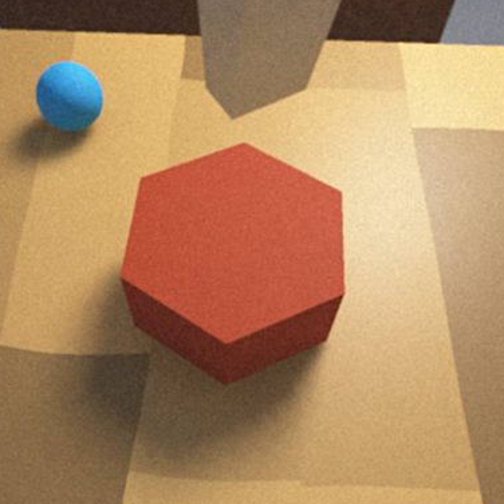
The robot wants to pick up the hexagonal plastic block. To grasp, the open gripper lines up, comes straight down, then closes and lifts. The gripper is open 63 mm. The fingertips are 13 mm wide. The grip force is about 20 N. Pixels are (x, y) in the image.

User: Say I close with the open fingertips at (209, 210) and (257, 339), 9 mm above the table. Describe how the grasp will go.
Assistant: A finger hits the hexagonal plastic block on the way in.
